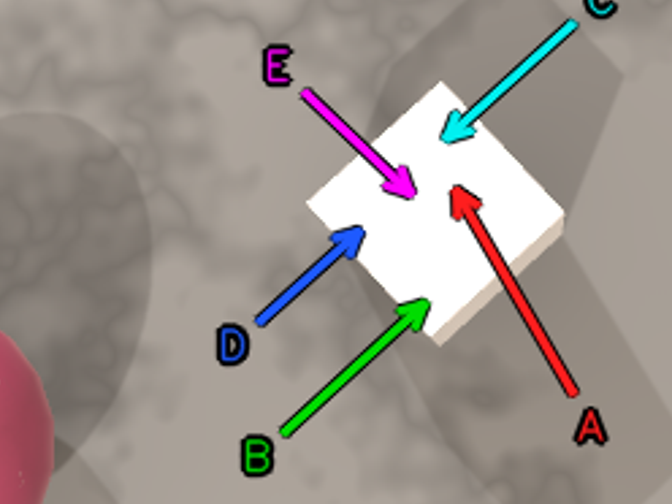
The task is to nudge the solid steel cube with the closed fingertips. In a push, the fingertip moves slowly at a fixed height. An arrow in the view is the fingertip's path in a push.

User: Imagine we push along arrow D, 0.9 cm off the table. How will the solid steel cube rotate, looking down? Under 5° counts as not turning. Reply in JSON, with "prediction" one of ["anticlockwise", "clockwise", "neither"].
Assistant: {"prediction": "clockwise"}
